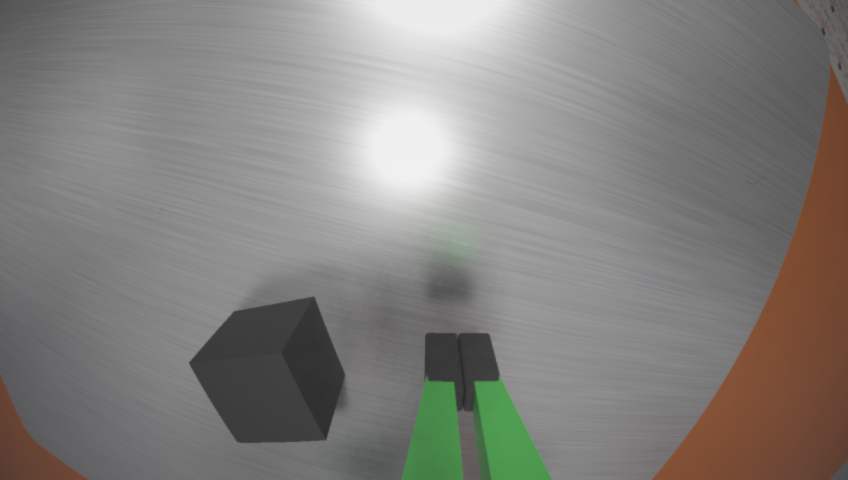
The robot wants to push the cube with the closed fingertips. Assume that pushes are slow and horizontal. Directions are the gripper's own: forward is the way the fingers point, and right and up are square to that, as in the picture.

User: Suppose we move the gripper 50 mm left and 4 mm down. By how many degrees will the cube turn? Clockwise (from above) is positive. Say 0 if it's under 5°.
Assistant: -20
